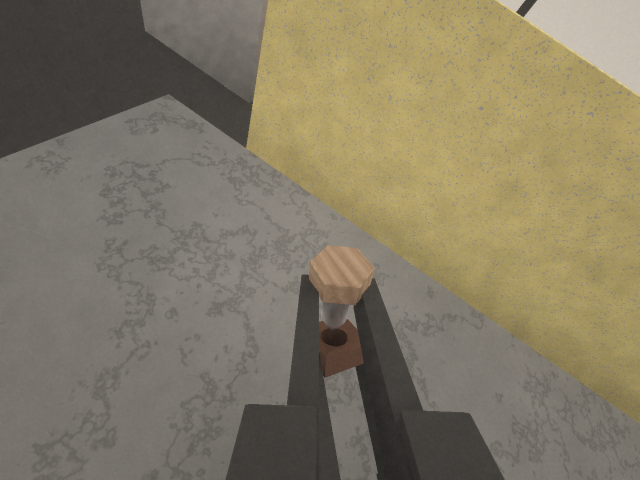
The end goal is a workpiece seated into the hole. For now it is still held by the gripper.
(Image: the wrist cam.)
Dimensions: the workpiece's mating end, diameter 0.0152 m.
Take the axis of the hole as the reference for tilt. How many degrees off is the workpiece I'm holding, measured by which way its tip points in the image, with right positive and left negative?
-3°
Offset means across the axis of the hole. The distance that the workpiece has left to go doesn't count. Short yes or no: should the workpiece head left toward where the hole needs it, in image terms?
No
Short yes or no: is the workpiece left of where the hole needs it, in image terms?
Yes
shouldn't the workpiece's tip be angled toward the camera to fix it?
yes
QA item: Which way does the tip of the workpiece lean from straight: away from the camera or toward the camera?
The tip leans 20° away from the camera.
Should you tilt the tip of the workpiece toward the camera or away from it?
toward
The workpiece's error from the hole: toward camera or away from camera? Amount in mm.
Away from camera, 2 mm.
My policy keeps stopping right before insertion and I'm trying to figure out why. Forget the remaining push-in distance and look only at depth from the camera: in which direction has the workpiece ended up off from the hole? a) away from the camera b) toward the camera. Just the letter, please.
a
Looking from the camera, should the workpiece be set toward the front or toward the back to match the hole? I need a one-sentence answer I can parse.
It should be set toward the front.
